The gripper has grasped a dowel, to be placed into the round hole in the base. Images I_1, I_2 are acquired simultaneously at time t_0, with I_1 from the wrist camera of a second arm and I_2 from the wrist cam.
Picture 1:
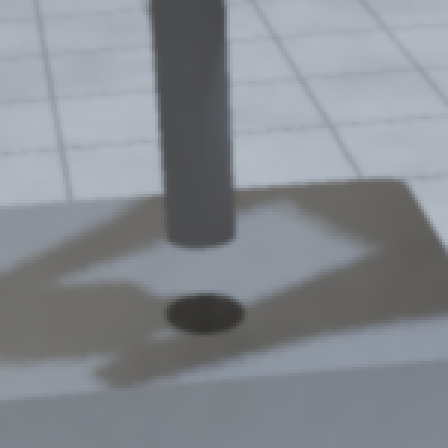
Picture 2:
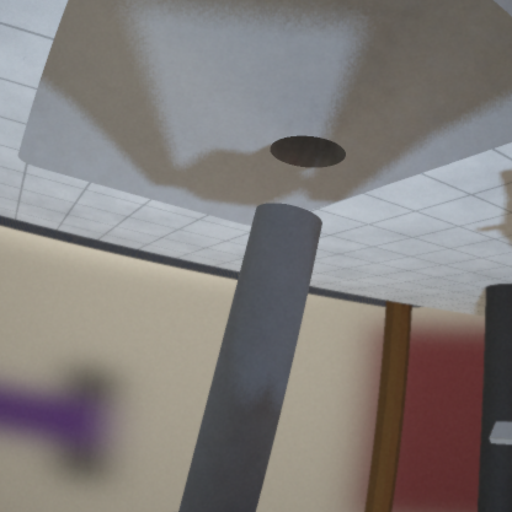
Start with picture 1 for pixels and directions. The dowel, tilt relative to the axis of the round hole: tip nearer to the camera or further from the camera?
Nearer
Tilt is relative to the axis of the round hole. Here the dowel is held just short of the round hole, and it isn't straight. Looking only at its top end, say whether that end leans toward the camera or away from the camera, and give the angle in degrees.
Away from the camera, 7°
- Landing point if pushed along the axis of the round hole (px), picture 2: (295, 148)
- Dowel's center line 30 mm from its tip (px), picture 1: (189, 31)
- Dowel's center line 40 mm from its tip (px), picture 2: (227, 473)
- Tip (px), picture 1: (201, 236)
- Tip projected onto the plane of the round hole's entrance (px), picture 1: (203, 304)
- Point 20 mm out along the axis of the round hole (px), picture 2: (297, 270)
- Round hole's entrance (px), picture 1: (205, 312)
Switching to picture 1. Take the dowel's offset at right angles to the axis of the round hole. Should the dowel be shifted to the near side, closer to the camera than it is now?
Yes
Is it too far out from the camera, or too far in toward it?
Too far out from the camera, 3 mm.
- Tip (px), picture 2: (288, 217)
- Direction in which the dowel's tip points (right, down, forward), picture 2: [0.23, -0.90, 0.36]
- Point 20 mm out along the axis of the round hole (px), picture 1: (202, 195)
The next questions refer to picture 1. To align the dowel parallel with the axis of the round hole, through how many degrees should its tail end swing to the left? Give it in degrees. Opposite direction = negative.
-2
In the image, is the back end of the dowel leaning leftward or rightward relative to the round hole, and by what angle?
Leftward, 2°
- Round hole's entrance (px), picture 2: (307, 152)
